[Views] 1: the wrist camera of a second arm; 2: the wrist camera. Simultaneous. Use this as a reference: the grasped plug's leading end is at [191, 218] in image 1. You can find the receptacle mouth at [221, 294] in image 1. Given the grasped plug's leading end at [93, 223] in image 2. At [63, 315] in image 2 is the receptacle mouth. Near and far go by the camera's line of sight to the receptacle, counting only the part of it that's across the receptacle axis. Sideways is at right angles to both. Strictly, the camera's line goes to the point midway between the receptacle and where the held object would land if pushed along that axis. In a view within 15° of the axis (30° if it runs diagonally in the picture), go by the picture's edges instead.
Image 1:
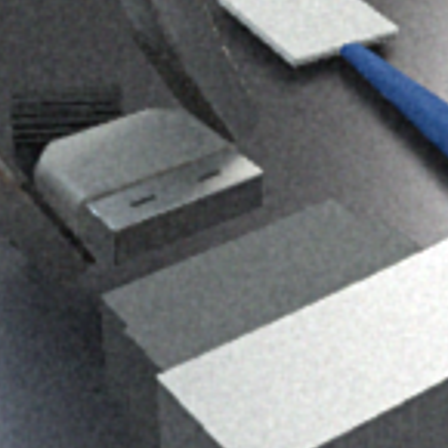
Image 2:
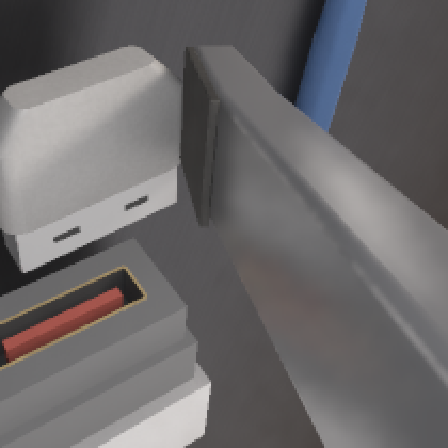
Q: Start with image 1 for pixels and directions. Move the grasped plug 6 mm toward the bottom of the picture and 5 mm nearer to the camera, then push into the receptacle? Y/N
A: Yes. It's already straight, so go ahead.

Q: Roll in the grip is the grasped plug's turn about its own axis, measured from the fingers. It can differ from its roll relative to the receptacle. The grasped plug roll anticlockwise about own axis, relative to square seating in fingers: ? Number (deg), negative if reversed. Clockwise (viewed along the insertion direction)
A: 29
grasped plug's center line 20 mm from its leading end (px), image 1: [133, 169]
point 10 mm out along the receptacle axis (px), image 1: [188, 263]
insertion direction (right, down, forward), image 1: [0.57, 0.44, -0.70]
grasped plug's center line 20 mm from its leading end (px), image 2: [86, 138]
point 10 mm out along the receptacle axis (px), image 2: [60, 283]
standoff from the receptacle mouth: 21 mm
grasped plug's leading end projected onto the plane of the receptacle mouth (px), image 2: [97, 295]
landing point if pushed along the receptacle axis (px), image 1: [260, 280]

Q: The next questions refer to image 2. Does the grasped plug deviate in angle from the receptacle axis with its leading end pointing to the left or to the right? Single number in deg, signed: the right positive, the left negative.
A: 2

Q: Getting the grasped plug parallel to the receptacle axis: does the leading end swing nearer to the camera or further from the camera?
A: further

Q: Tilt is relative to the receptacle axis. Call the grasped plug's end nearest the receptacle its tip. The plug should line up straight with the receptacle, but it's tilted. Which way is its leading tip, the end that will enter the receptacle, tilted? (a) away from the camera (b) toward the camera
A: b
